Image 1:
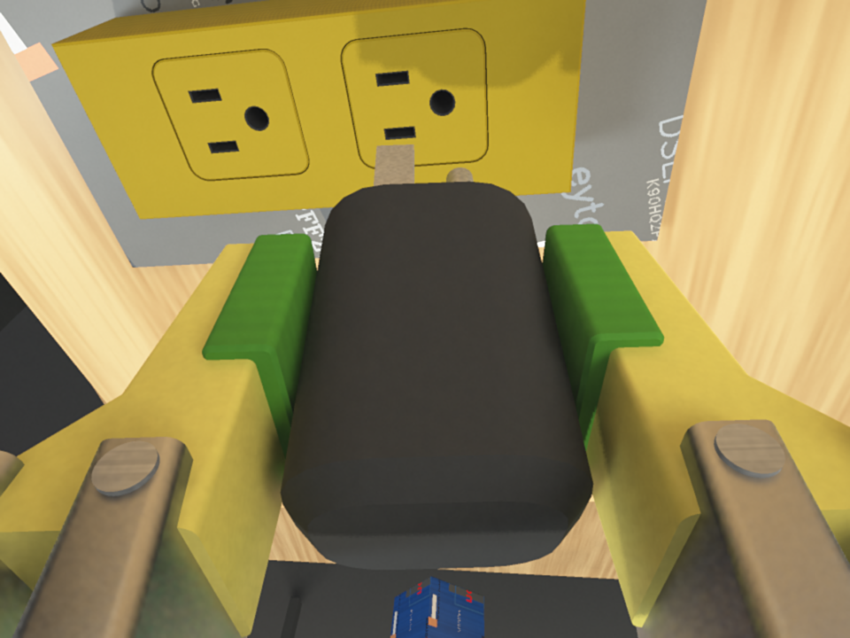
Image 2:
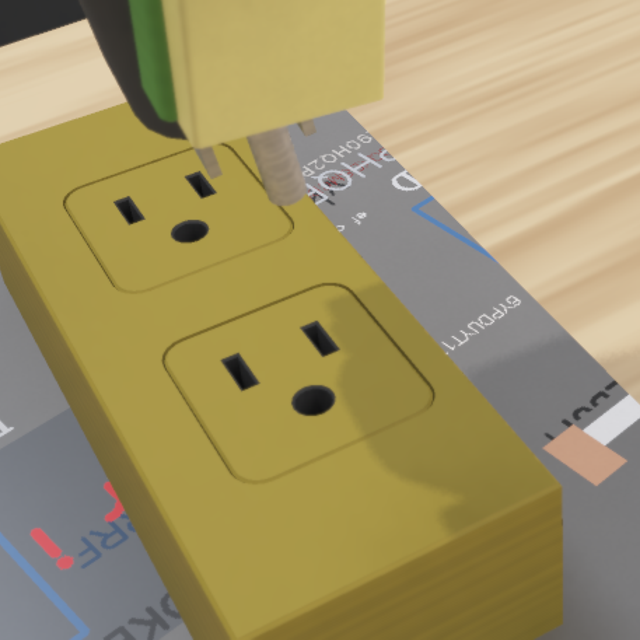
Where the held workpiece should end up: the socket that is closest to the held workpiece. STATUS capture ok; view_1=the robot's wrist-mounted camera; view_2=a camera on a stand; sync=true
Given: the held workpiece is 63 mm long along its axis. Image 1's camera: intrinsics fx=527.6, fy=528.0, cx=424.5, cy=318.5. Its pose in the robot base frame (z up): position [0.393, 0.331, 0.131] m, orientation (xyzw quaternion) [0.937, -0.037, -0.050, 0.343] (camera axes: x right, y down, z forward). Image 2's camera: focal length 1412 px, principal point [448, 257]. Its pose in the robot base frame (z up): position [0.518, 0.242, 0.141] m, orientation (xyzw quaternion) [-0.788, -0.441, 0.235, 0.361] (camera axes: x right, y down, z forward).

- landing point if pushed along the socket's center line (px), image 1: [437, 104]

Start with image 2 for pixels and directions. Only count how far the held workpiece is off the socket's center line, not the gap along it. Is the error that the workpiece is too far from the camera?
No

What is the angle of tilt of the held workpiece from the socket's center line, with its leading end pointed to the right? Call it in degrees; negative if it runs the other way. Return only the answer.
8

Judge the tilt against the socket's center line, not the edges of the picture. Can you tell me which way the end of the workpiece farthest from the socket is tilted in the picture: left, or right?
Left
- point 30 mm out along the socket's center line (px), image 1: [405, 157]
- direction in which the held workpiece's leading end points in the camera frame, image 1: [-0.02, -0.76, 0.65]
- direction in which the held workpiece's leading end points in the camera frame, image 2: [0.16, 0.67, 0.72]
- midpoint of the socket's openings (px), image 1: [417, 105]
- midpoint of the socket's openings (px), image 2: [295, 375]

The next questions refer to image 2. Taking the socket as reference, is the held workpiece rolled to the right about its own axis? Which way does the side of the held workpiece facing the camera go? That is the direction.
no

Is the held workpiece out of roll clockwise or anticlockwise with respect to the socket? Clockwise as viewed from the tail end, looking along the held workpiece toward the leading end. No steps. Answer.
clockwise
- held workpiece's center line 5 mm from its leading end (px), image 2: [260, 136]
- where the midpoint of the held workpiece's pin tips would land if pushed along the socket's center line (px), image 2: [307, 396]

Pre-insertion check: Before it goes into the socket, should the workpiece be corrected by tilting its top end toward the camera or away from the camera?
Its top end should be tilted 7° away from the camera.
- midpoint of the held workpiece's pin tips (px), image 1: [426, 178]
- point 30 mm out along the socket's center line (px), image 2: [267, 206]
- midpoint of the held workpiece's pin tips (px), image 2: [270, 166]
